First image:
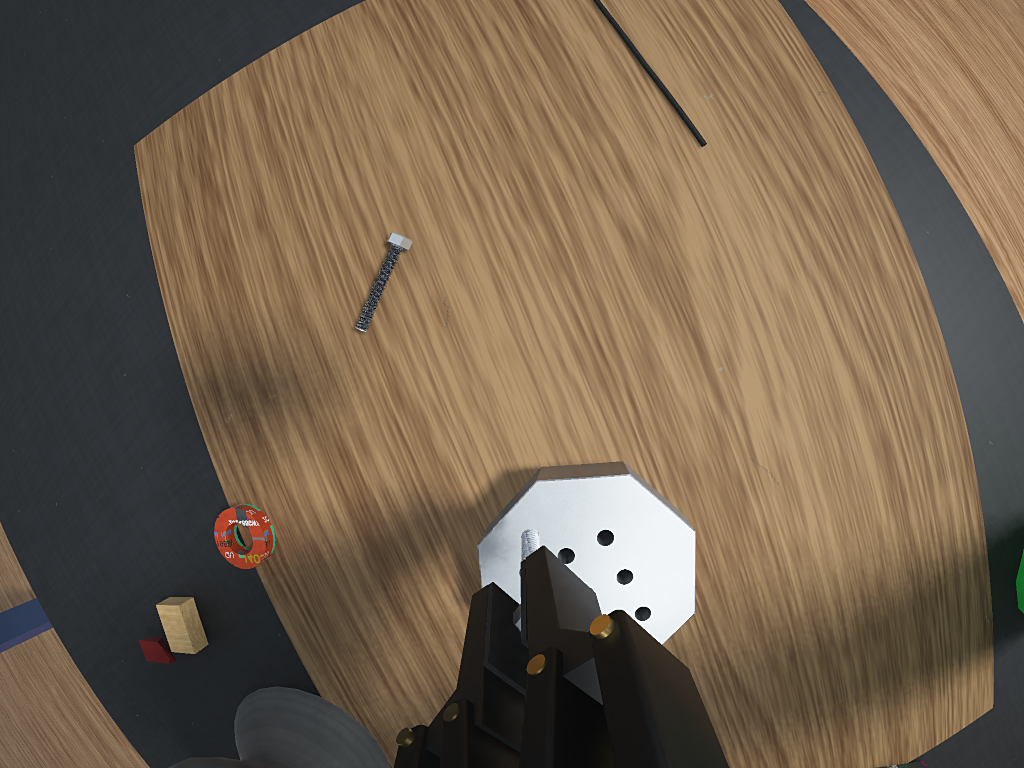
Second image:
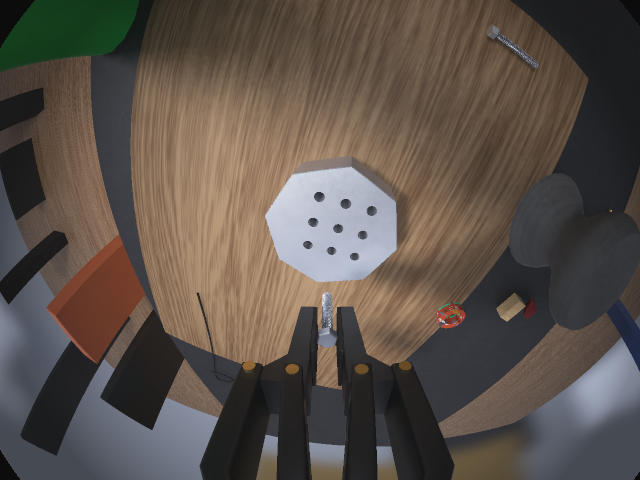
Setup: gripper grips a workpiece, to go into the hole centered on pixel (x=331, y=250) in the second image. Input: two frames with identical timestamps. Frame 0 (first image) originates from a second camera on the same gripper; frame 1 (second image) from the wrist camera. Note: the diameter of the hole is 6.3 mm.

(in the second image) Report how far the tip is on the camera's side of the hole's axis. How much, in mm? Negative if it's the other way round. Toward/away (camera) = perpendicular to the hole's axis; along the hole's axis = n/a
-19
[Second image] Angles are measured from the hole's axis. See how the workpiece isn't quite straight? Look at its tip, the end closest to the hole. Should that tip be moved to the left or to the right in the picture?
Right
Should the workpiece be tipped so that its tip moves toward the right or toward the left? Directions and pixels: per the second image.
Its tip should move toward the right.
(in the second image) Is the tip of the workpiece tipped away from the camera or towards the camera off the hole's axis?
away
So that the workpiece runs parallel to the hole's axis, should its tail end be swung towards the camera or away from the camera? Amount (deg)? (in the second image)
16° away
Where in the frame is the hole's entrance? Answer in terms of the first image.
(566, 556)
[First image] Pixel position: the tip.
(530, 536)
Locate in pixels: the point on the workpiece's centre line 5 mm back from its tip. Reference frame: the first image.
(530, 544)
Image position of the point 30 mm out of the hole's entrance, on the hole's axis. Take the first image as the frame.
(564, 587)
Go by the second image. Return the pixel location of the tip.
(327, 296)
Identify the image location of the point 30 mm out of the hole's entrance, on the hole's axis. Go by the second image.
(327, 281)
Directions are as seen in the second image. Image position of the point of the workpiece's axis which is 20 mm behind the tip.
(327, 314)
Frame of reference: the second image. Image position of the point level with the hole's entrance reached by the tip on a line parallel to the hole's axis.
(330, 272)
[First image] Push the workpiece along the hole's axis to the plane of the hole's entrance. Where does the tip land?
(535, 517)
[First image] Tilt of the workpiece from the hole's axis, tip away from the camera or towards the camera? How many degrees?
14° towards
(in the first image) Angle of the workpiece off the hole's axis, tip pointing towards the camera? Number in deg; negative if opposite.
14
